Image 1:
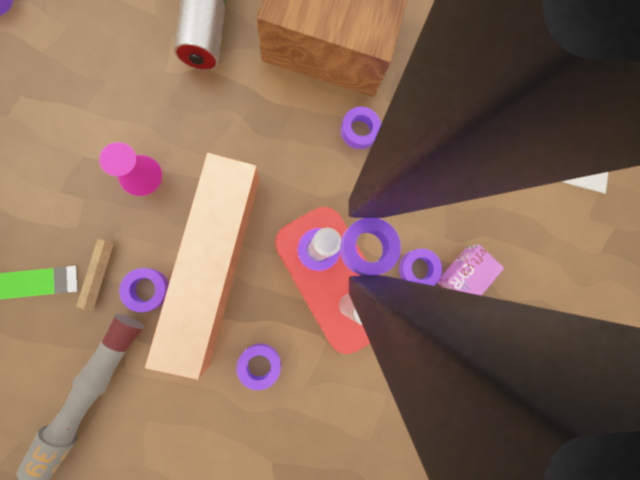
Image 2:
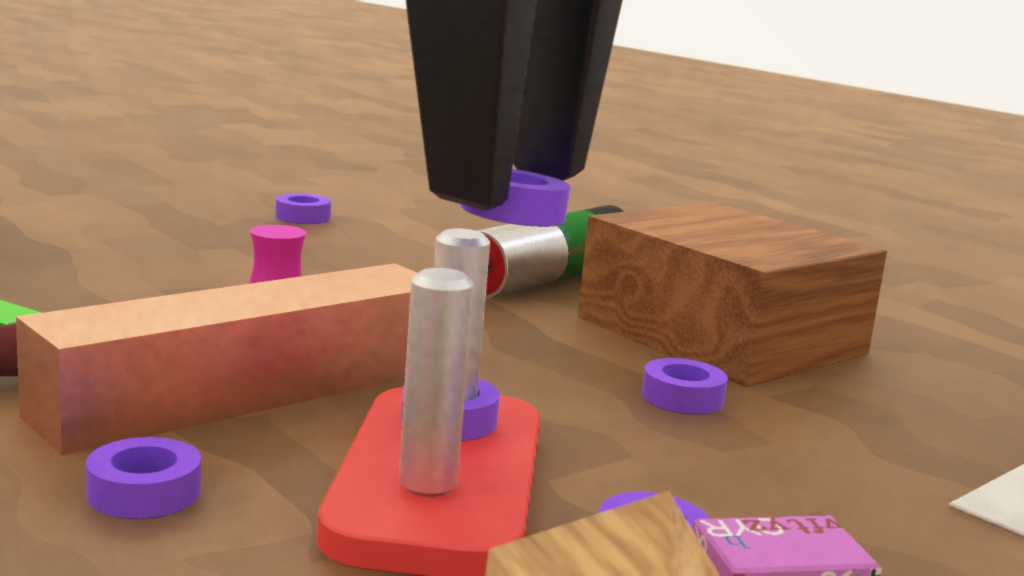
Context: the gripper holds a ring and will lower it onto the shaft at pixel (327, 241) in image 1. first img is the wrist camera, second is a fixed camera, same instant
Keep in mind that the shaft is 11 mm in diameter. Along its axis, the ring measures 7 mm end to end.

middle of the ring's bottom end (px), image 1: (367, 248)
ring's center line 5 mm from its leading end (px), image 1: (370, 246)
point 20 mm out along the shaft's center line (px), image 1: (335, 234)
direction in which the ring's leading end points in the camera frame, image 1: [-0.14, 0.16, 0.98]
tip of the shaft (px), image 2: (463, 233)
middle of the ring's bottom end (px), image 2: (512, 213)
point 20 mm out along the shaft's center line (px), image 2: (470, 135)
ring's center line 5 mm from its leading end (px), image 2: (516, 188)
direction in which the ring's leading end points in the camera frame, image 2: [-0.15, 0.96, 0.25]
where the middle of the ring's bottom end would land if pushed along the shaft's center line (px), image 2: (509, 250)
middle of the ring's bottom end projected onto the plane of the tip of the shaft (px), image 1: (362, 250)
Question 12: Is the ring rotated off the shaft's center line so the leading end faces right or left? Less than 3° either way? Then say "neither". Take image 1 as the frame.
neither
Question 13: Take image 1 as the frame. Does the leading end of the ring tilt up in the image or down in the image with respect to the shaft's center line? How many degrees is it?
3.6° down
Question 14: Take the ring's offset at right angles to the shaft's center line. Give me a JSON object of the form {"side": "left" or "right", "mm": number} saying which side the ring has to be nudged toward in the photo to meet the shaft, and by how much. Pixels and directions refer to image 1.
{"side": "left", "mm": 13.6}
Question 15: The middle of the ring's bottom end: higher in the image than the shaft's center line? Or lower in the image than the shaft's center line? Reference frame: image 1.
lower
